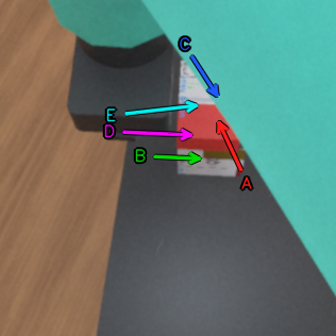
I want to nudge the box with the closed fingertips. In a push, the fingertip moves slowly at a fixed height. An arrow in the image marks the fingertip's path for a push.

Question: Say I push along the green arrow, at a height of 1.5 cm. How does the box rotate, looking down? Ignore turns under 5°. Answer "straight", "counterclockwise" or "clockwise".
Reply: counterclockwise

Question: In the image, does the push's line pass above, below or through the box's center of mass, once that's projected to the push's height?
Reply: Below it

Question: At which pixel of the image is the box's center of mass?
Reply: (212, 121)

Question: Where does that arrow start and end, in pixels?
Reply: From (154, 156) to (199, 158)
